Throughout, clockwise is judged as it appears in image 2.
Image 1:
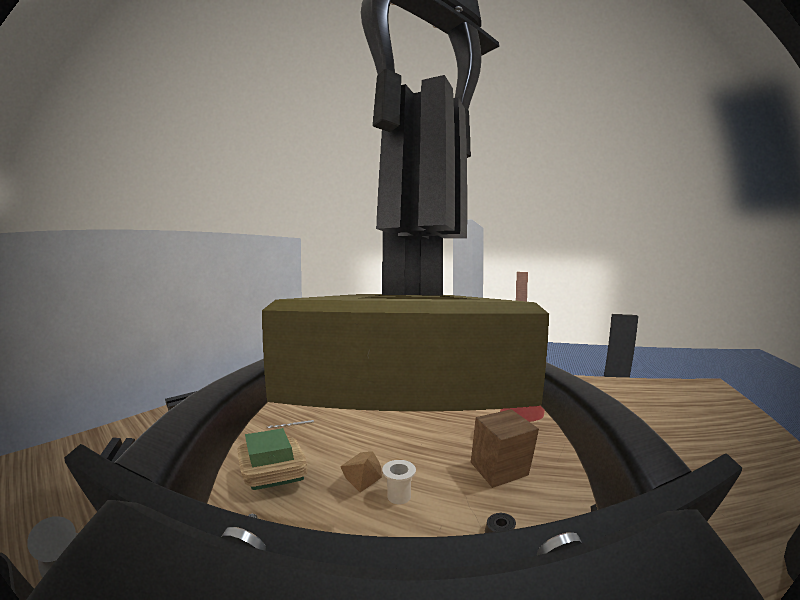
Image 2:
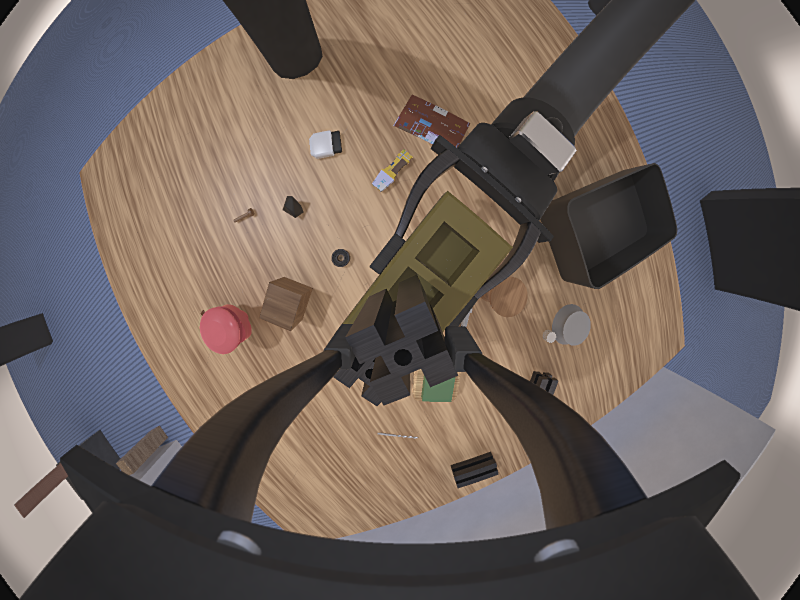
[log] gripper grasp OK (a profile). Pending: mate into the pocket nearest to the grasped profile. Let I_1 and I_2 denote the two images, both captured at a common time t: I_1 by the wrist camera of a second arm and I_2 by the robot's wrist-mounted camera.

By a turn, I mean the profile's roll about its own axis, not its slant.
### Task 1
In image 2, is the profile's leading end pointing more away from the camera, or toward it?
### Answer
away
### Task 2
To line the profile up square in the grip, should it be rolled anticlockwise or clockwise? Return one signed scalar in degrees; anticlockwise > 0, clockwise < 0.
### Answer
-26
